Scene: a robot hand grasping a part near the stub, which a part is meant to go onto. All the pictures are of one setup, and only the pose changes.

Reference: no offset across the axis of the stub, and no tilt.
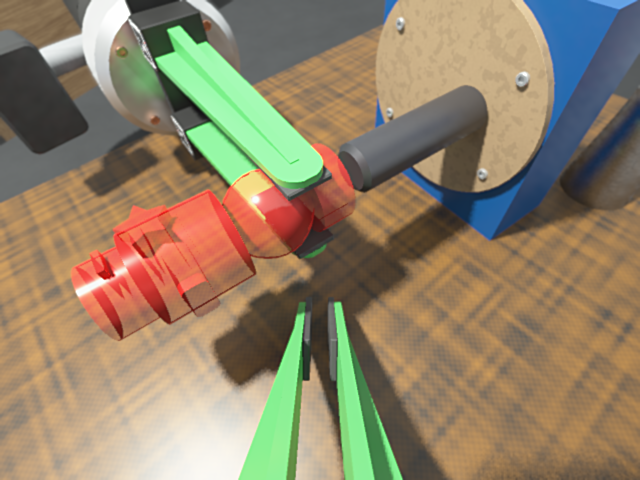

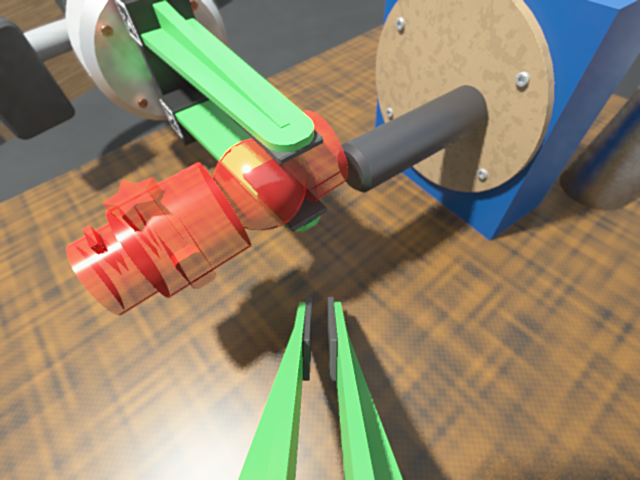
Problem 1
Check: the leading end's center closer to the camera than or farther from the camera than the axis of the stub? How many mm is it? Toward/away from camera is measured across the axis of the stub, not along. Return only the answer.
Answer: Closer, 0.6 mm
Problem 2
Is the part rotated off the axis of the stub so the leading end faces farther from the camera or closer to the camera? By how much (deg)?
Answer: Closer, 1.8°
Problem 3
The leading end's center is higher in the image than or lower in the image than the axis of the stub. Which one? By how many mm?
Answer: Higher, 10.9 mm
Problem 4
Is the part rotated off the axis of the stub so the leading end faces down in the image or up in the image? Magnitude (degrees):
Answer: Up, 3.6°
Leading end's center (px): (323, 148)
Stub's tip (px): (350, 171)
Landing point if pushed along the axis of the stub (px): (337, 142)
